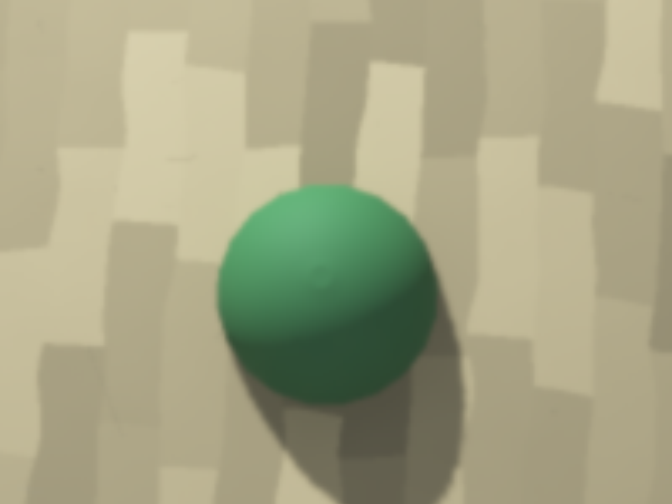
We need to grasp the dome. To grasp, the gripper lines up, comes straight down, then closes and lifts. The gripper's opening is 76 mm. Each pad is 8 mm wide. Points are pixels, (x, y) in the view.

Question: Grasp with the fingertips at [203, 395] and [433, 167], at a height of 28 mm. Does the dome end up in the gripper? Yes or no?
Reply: No
